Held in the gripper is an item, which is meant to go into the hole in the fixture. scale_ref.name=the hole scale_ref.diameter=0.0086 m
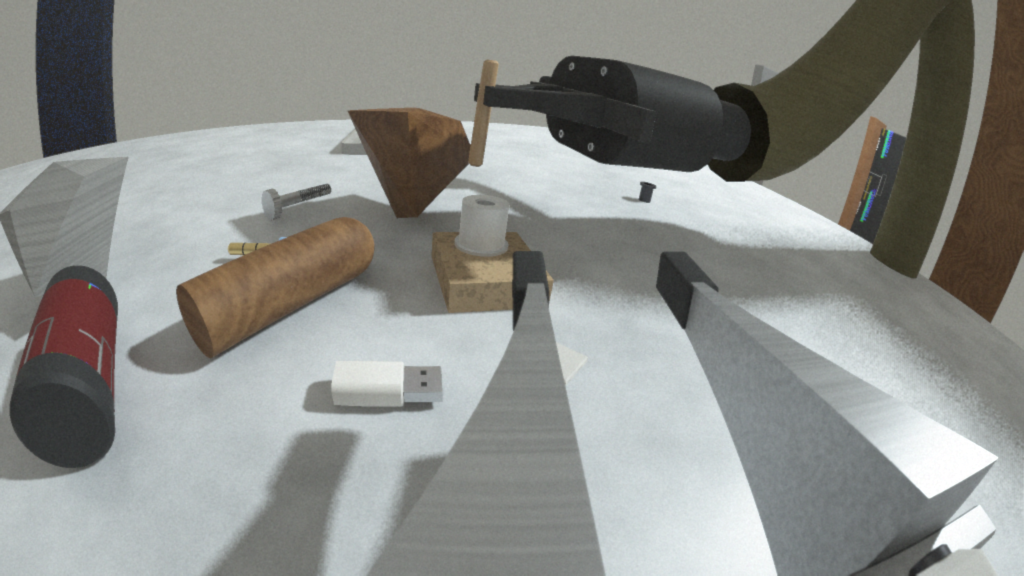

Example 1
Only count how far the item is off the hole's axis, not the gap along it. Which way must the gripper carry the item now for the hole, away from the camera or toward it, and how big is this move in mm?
Toward the camera, 27.1 mm.
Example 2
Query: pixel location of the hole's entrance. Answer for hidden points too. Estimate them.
(485, 201)
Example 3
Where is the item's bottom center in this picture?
(475, 165)
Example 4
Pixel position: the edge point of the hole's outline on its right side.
(495, 202)
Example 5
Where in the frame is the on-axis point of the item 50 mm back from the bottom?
(490, 68)
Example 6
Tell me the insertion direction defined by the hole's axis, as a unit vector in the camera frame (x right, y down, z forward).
[-0.13, 0.87, 0.48]
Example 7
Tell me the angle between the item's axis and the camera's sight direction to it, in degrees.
79°
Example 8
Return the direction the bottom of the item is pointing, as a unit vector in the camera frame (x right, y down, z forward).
[-0.17, 0.88, 0.45]
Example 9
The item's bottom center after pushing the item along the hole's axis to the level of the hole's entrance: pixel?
(473, 184)
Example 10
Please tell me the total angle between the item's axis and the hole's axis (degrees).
3°
